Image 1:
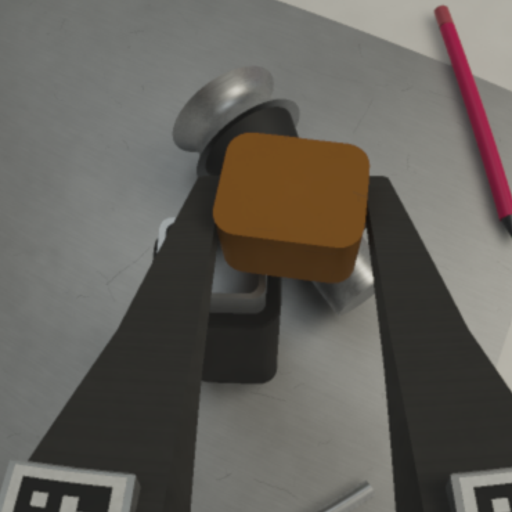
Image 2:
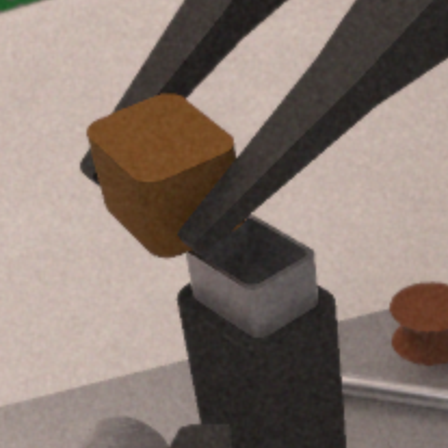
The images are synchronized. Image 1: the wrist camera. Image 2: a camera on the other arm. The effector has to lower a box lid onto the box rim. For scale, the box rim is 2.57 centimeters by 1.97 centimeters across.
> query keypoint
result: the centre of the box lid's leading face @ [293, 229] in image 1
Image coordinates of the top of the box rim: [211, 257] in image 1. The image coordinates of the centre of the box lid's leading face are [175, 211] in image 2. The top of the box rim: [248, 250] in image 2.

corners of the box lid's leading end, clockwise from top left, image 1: [238, 177], [362, 192], [353, 286], [219, 268]
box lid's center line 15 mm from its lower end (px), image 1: [293, 199]
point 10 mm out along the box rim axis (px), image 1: [207, 241]
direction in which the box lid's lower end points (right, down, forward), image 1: [0.00, 0.52, 0.86]
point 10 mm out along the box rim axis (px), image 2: [243, 212]
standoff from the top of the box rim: 4.4 mm
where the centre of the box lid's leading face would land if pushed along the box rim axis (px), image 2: [177, 228]
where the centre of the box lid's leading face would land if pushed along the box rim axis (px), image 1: [292, 236]
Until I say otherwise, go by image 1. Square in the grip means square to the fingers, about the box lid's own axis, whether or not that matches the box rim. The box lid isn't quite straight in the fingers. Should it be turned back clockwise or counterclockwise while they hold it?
It should be turned back counterclockwise, 8 degrees.
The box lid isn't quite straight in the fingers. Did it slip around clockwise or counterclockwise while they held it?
It slipped around clockwise, 8 degrees.
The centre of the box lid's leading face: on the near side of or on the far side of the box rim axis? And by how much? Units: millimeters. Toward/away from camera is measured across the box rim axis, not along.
3.7 mm to the far side
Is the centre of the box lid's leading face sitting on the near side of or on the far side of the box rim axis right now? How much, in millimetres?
3.7 mm to the far side
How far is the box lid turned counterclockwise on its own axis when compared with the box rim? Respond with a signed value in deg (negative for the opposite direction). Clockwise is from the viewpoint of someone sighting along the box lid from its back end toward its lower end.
-8
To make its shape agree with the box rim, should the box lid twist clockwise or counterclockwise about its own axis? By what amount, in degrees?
8° counterclockwise
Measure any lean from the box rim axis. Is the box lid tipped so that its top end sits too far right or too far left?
left
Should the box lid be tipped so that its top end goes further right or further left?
right
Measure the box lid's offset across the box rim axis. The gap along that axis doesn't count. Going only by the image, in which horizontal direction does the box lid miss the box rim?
Rightward
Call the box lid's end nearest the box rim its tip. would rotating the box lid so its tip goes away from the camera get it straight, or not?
yes
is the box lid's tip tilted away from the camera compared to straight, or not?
no
